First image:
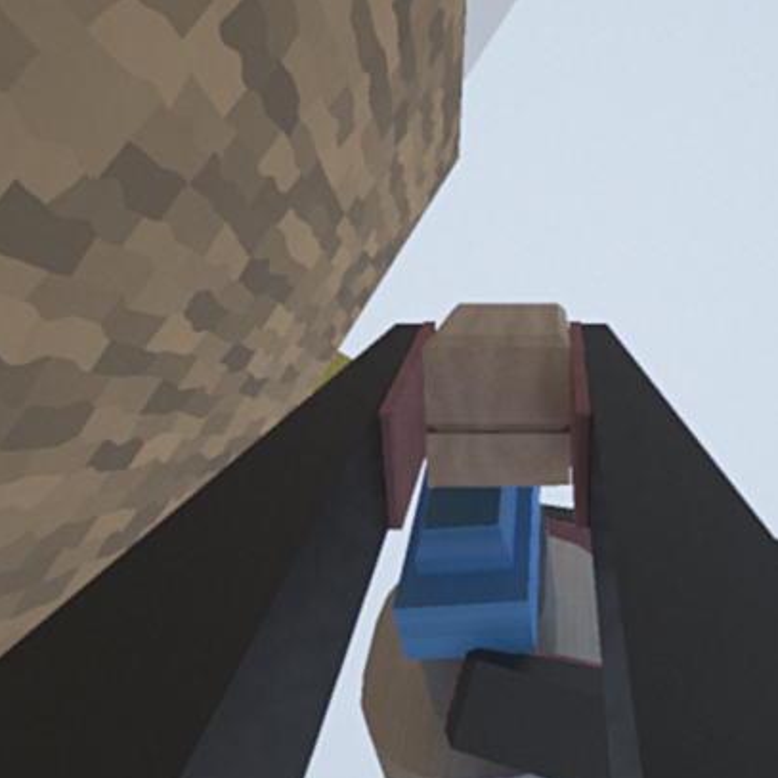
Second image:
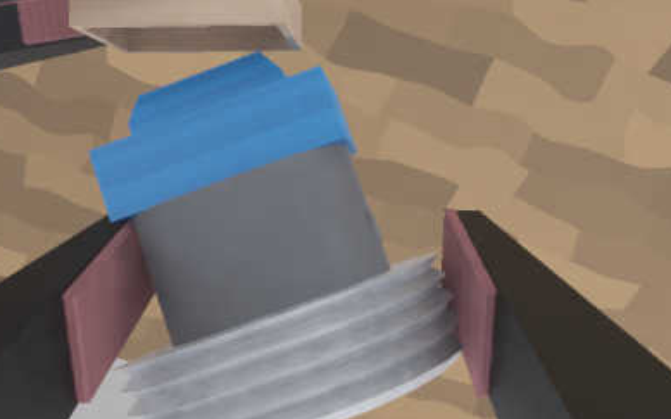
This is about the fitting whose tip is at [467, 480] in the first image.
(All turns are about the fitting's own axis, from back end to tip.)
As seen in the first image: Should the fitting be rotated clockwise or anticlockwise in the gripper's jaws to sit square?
Anticlockwise
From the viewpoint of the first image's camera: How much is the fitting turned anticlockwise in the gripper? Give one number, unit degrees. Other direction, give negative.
-7.0
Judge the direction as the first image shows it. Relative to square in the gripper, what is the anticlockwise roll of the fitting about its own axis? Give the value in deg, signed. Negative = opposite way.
-7.0
